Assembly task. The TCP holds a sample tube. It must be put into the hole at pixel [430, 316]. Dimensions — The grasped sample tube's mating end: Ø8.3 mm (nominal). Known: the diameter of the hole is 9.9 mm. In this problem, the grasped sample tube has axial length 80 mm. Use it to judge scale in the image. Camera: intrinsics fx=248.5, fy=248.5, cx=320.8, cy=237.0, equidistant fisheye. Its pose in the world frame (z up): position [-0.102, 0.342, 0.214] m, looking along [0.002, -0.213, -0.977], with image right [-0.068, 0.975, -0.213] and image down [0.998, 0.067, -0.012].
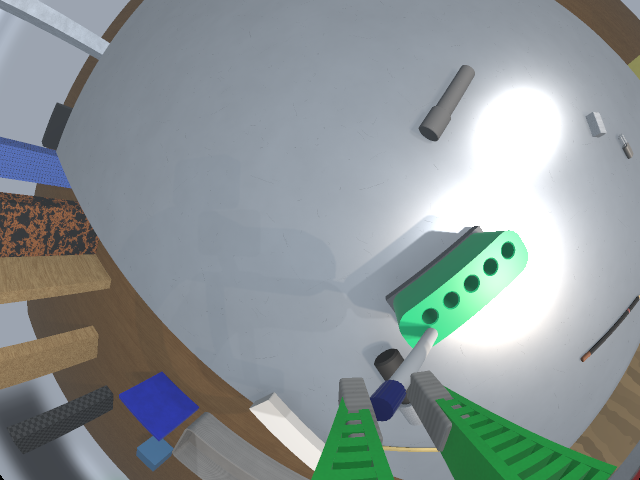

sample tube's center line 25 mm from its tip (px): (421, 349)
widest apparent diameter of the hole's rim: 17 px
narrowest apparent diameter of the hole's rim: 15 px
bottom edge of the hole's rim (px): (429, 324)
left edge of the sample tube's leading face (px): (425, 333)
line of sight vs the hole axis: 22°
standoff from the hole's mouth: 2.8 mm
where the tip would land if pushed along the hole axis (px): (430, 332)
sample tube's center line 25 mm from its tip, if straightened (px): (441, 350)
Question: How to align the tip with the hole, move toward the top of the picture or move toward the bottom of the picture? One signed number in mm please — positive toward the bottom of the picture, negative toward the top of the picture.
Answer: -9.9
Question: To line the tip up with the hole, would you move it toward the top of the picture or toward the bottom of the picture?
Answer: up
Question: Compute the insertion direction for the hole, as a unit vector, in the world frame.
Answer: [0.00, 0.00, -1.00]
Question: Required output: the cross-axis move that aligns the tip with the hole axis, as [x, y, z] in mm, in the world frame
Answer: [-9.8, -1.9, 0.0]
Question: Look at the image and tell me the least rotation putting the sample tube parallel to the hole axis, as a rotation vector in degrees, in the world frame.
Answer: [-24, -1, 0]
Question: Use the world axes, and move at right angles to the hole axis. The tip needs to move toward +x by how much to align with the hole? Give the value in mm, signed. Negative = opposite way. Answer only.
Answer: -9.8
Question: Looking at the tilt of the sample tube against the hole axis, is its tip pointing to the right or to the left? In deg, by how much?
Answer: 24° right
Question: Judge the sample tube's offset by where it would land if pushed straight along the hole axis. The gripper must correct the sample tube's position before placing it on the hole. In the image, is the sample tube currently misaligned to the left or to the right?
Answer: To the right
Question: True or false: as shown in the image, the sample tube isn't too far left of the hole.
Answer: True
